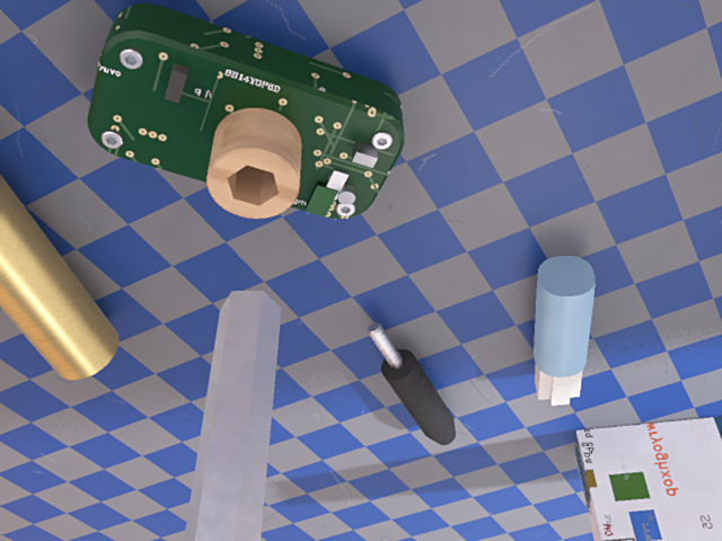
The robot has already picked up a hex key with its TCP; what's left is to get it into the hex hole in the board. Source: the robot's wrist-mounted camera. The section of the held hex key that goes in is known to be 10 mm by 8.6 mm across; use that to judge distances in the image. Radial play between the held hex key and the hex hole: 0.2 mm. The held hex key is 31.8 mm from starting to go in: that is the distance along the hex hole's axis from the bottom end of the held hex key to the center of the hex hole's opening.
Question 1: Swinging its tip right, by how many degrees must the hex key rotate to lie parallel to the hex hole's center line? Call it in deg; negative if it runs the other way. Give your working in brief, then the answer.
Tip at [251, 305]
30 mm back along its center line: [230, 471]
If it were straight, that would be at [234, 470]
The difference has a component of 3.7 px left
At about 7.34 px/mm, that's 3.7 / 7.34 = 0.5 mm
Its back end leans asin(0.5 / 30) = 1° that way, so its tip points right
Answer: -1

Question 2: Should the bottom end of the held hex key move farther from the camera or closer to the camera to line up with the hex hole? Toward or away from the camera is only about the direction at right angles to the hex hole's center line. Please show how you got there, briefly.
Tip at [251, 305], hex hole at [253, 186]
Gap along the axis ≈ 31.8 mm
Pushed straight in, it lands at [264, 179]
Its miss has a component of 7.6 px closer to the camera
Scale that way ≈ 4.01 px/mm
Offset = 7.6 / 4.01 = 1.9 mm
Answer: Farther

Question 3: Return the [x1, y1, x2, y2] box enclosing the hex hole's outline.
[227, 166, 278, 205]

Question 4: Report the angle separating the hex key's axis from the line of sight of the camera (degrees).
50°

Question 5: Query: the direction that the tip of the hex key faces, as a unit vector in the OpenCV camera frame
[0.00, -0.73, 0.68]
